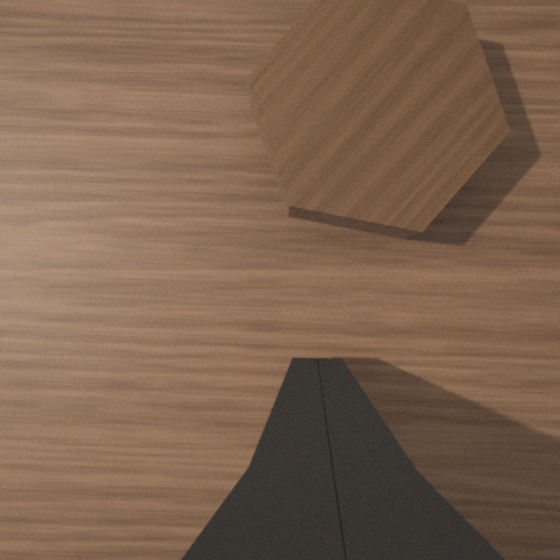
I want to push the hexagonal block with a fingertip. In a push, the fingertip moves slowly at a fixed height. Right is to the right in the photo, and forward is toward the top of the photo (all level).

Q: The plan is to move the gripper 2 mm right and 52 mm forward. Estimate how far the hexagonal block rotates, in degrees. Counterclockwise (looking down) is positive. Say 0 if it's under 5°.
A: -7
